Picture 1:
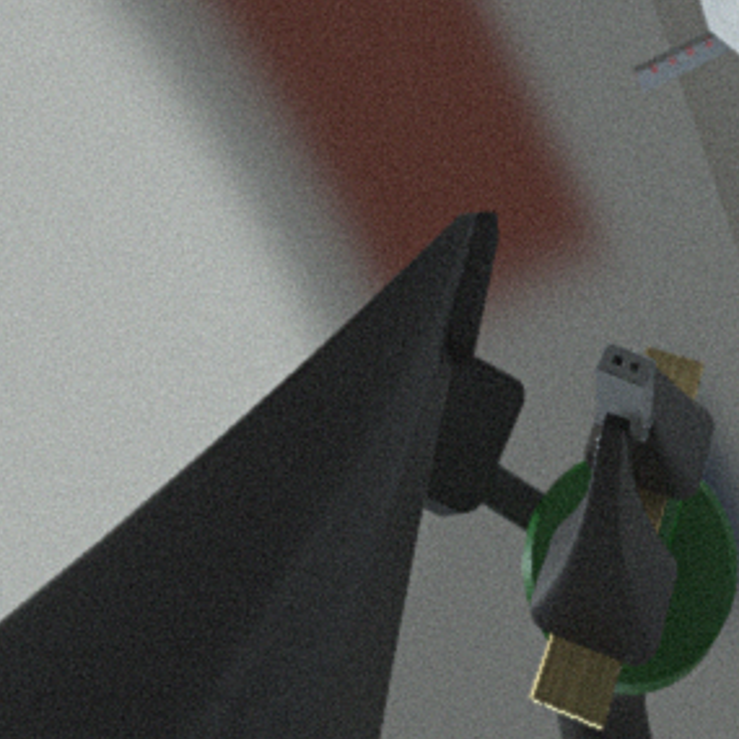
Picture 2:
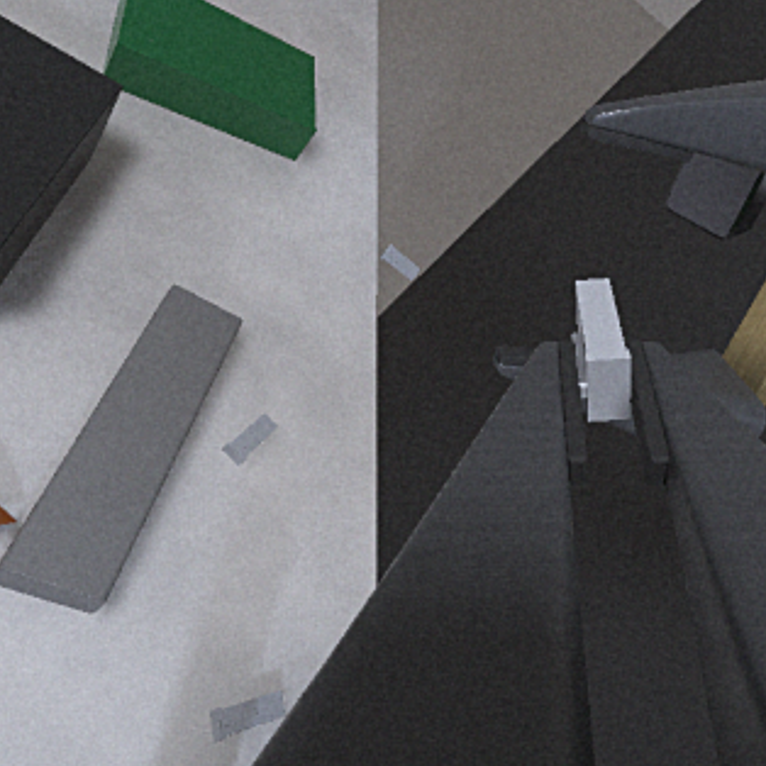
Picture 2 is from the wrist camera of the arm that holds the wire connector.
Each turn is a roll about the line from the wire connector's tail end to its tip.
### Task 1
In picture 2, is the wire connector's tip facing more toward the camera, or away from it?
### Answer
Away
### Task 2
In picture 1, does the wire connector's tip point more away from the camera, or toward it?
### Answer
Toward
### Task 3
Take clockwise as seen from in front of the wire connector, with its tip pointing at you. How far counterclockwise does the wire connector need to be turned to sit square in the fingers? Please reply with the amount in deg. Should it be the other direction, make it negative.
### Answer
4
